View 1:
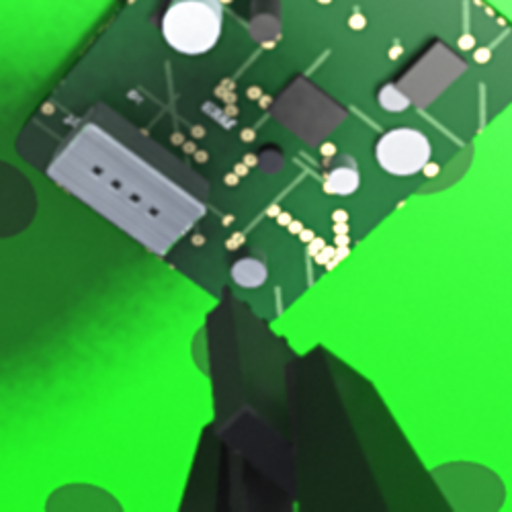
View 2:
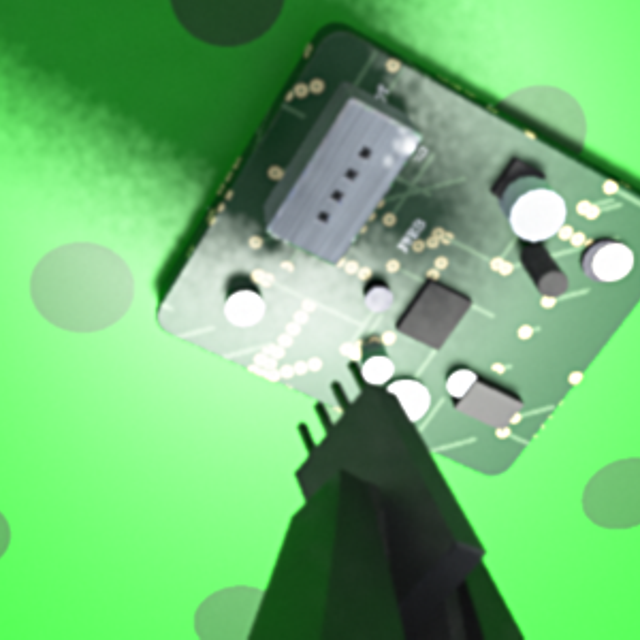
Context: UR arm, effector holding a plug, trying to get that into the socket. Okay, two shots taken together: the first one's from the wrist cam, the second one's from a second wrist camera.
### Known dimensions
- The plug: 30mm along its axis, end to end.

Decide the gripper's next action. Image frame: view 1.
Swing the plug's tail end 6° left and 11° away from the camera, pivoting on its tip. Twist it 6° counterclockwise, as seen from its tail end. Shift the plug 20.5 mm left and 4.0 mm towards the camera. Then slide it straight in.
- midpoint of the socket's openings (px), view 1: (125, 192)
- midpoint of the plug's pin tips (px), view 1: (254, 313)
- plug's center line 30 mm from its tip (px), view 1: (282, 462)
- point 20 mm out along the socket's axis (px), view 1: (100, 276)
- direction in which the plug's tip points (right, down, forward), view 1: [-0.02, -0.20, 0.98]
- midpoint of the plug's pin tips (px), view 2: (326, 394)
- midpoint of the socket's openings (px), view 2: (344, 186)
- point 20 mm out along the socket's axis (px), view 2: (370, 258)
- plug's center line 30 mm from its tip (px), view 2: (423, 598)
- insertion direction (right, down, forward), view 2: [-0.09, -0.36, 0.93]
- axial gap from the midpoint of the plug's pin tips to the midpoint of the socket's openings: 16.6 mm
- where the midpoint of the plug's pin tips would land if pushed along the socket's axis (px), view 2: (310, 322)
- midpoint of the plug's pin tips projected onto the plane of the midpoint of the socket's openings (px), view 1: (258, 240)
